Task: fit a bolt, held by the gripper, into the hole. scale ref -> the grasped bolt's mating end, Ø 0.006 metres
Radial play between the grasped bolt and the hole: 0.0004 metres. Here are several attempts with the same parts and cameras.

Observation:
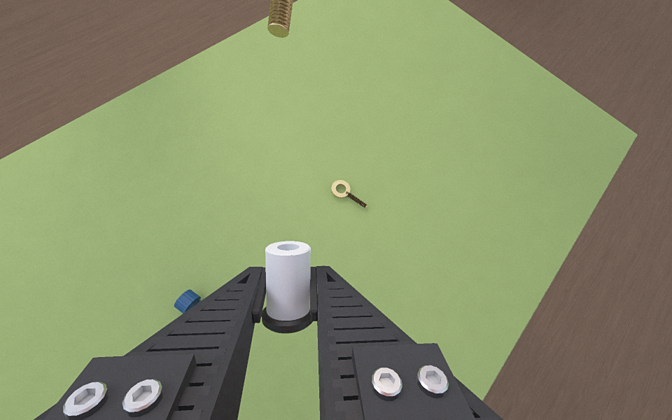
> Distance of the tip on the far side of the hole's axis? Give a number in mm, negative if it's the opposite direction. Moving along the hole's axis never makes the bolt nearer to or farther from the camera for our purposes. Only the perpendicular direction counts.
+2.2
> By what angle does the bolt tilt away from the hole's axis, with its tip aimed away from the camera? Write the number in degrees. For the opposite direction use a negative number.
-8
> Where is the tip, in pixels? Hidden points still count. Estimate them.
(278, 31)
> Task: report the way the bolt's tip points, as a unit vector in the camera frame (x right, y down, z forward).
[-0.13, 0.99, 0.01]

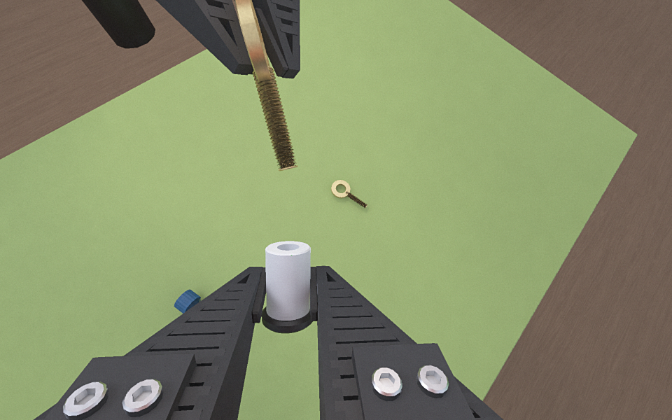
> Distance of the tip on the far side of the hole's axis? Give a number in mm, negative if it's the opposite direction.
-0.1
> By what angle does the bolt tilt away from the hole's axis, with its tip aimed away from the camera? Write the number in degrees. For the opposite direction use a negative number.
-3
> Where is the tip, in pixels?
(288, 169)
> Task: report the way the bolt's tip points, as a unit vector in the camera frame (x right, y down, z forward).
[0.23, 0.96, 0.15]

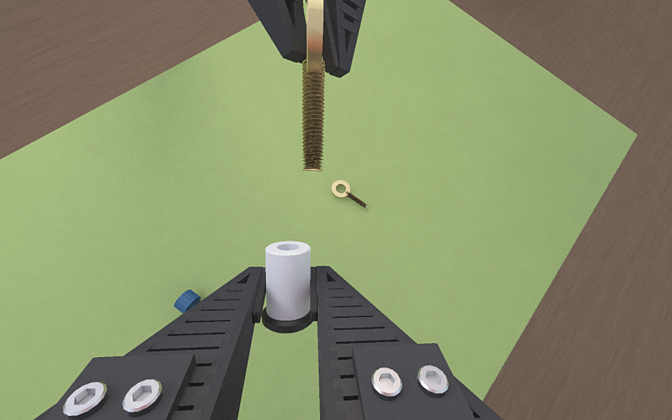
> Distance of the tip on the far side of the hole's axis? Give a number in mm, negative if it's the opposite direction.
-7.5
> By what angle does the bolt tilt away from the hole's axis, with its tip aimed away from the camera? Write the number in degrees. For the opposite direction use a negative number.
-3
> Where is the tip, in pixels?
(312, 171)
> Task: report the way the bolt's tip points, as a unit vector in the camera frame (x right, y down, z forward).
[-0.02, 0.99, 0.12]

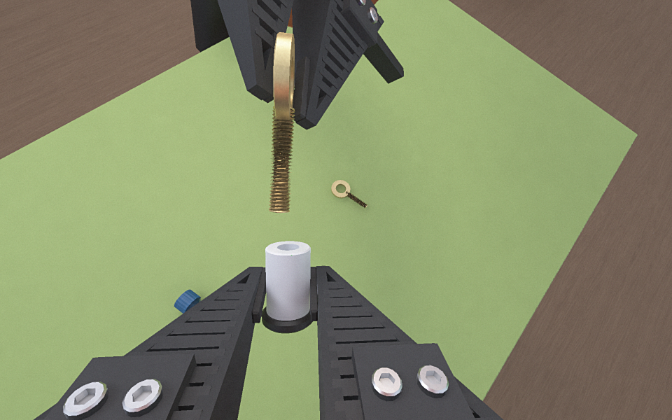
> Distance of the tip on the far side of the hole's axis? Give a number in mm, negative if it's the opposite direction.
-5.6
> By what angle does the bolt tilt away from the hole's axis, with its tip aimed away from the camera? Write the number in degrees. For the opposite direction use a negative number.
-2
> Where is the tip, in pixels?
(279, 211)
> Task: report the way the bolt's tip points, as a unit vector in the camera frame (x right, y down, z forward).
[-0.07, 0.99, 0.13]

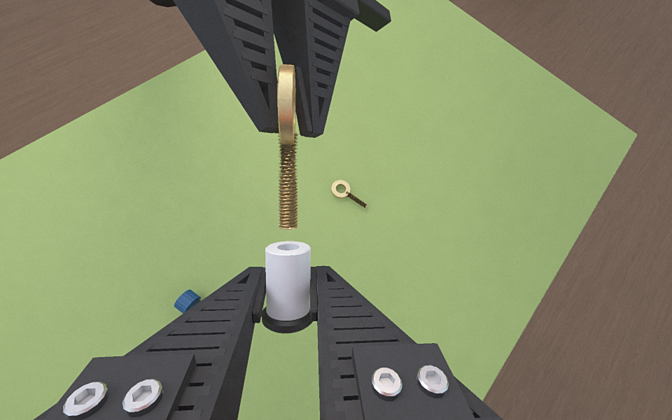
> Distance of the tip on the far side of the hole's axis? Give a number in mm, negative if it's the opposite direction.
0.0
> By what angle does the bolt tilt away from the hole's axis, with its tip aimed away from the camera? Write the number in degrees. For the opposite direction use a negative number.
0
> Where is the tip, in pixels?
(288, 227)
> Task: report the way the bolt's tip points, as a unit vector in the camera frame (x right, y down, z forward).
[-0.03, 0.99, 0.17]
